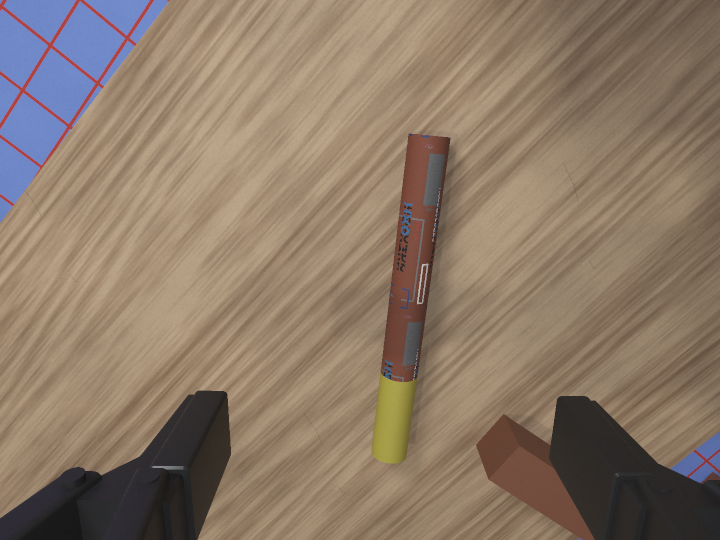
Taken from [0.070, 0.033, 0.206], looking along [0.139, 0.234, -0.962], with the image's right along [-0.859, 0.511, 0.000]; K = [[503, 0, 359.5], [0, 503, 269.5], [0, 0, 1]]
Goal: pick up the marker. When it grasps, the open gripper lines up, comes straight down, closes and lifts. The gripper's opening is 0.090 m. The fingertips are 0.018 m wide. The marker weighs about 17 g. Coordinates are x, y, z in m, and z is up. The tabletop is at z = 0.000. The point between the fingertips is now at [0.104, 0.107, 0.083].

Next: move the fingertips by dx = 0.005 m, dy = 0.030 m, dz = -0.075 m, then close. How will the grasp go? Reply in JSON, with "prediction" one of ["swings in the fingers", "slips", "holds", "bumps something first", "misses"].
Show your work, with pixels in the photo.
Open fingertips: [302, 383] and [507, 386]
Their height above the table: 0.007 m
Way in: clear.
The fingers overlap it by 0.009 m from their tips.
Width at the pads: 0.016 m
Once gripped, the pads press on it head-on.
Weight: about 17 g
Center of mass: [407, 308], 0.034 m horizontally from the middle of where it's gripped
The pads can hold that.
Answer: {"prediction": "holds"}
